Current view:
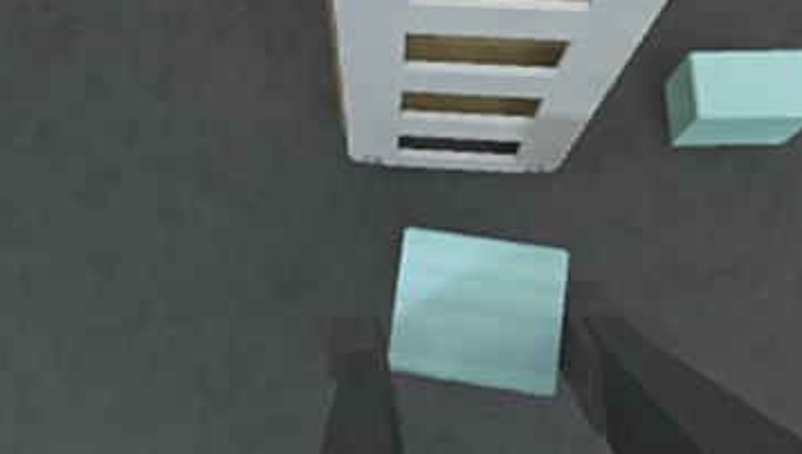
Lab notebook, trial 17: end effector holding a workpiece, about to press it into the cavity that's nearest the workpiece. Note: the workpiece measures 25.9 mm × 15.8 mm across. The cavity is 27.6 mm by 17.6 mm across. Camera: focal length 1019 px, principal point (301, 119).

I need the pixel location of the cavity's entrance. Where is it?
(483, 55)
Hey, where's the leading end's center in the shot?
(482, 244)
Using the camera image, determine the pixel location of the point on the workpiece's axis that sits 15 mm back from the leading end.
(471, 334)
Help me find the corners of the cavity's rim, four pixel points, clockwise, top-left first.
(404, 32), (574, 40), (556, 77), (402, 69)
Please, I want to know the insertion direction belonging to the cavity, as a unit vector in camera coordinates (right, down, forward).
[0.08, -0.95, 0.30]
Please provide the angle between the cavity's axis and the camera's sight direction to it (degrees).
69
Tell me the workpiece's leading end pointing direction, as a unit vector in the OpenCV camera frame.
[0.16, -0.96, 0.23]
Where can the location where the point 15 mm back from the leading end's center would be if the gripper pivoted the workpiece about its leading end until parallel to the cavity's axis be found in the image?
(479, 335)
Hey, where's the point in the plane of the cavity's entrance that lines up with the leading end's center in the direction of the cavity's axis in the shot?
(486, 65)
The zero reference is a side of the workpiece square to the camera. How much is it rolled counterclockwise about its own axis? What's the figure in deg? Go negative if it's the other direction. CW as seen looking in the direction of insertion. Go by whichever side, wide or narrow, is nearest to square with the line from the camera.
-4
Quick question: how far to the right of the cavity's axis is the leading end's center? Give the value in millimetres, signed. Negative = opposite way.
0.5
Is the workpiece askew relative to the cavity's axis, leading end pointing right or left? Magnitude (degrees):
5° right
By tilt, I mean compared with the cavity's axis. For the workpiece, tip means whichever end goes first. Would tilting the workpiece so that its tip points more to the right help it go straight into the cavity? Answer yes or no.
no
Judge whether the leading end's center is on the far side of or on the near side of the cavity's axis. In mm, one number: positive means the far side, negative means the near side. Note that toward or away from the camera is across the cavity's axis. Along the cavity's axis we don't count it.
4.5
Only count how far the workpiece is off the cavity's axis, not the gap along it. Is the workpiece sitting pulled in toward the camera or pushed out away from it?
Pushed out away from the camera, 4.5 mm.
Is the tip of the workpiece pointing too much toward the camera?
Yes
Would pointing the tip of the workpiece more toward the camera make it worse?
Yes
